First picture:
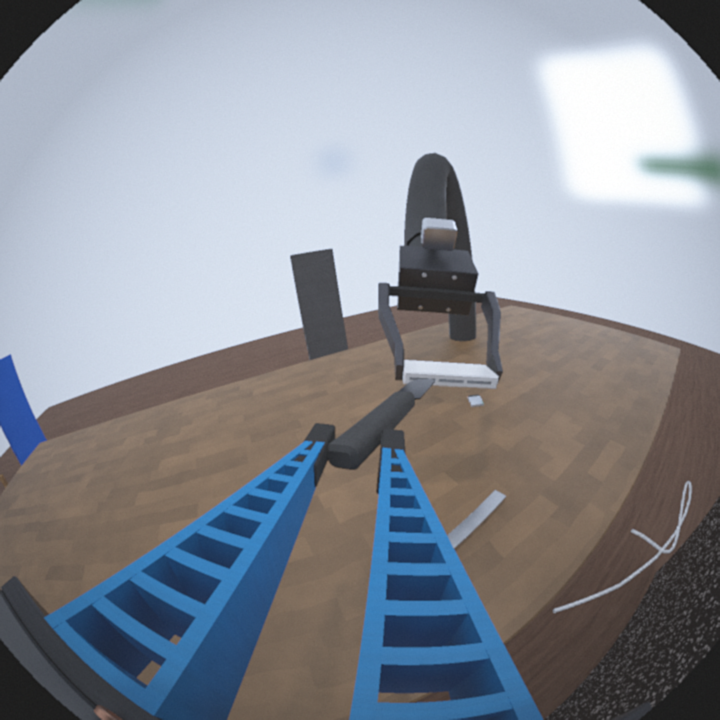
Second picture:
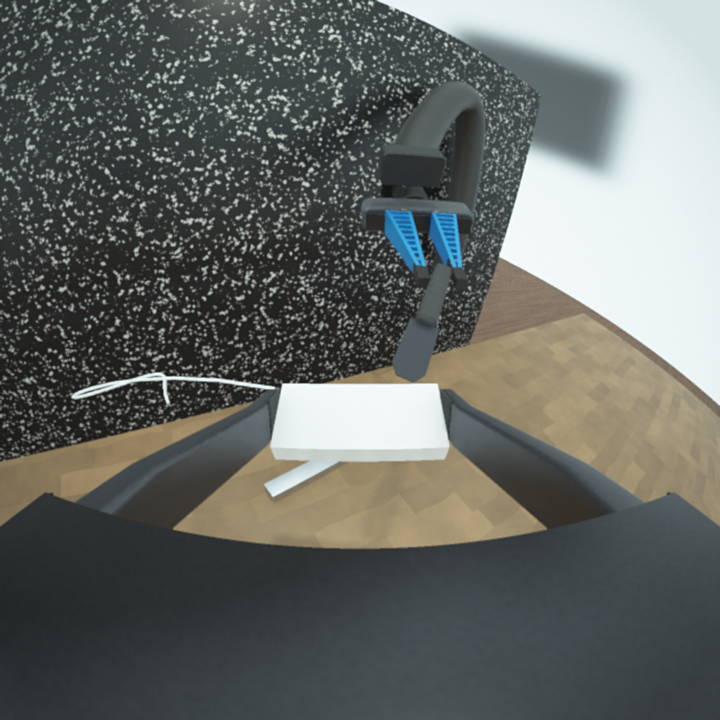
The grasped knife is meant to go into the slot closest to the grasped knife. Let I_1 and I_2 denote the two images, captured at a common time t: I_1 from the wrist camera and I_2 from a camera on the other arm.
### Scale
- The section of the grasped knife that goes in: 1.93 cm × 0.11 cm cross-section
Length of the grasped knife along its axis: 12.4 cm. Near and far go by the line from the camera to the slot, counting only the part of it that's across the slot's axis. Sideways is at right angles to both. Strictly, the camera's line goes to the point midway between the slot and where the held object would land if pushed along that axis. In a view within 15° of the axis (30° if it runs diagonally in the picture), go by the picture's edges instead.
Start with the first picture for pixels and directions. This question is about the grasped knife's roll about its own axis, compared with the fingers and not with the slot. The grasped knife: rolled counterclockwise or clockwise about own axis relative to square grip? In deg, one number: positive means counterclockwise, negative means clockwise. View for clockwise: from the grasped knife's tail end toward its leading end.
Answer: +12
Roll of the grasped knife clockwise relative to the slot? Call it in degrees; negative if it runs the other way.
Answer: -12
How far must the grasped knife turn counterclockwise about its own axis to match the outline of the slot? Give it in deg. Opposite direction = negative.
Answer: -12
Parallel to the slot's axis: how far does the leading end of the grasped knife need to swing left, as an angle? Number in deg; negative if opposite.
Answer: +18
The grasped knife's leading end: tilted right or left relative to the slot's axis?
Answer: right
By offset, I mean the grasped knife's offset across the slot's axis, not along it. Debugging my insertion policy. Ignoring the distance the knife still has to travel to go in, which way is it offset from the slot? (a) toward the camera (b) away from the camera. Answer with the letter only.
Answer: a
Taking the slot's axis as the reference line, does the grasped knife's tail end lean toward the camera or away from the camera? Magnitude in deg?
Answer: toward, 9°
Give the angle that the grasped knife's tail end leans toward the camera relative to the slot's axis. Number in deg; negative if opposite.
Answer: +9
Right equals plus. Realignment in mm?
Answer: -1.6 mm
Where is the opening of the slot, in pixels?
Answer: (422,379)
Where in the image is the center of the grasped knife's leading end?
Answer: (424,379)
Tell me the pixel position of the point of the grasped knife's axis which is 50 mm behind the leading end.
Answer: (403,399)
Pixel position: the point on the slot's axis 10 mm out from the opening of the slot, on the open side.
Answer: (424,383)
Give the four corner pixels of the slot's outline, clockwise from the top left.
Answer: (409,377), (436,378), (435,381), (409,380)
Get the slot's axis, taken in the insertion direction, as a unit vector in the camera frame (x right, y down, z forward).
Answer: [0.11, -0.23, 0.97]
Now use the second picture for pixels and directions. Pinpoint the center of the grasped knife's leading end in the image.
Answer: (404,378)
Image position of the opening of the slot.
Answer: (407,390)
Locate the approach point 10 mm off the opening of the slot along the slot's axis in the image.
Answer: (405,375)
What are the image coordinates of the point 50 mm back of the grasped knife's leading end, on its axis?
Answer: (425,322)
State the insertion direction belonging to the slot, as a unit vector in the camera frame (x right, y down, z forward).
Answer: [0.00, 0.69, -0.72]
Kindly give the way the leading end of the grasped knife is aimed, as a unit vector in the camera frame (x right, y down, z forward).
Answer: [-0.35, 0.66, -0.67]
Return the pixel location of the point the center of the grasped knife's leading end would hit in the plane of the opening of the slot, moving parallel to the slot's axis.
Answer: (406,387)
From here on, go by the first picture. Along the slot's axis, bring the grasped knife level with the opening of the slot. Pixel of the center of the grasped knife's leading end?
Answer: (423,376)
